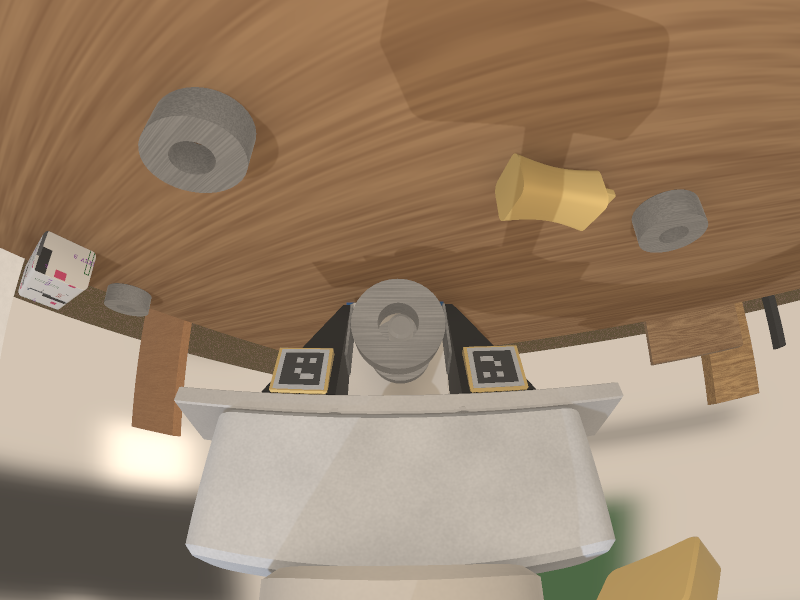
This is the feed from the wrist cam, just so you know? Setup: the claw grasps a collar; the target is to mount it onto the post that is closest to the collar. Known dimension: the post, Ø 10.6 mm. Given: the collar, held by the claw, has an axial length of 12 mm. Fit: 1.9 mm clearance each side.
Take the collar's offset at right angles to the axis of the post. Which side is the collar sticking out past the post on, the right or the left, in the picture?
left
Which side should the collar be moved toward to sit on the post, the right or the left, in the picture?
right
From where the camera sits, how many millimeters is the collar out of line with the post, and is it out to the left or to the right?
1.2 mm, to the left
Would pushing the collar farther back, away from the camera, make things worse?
No
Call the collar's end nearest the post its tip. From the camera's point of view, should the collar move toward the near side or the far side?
Toward the far side.
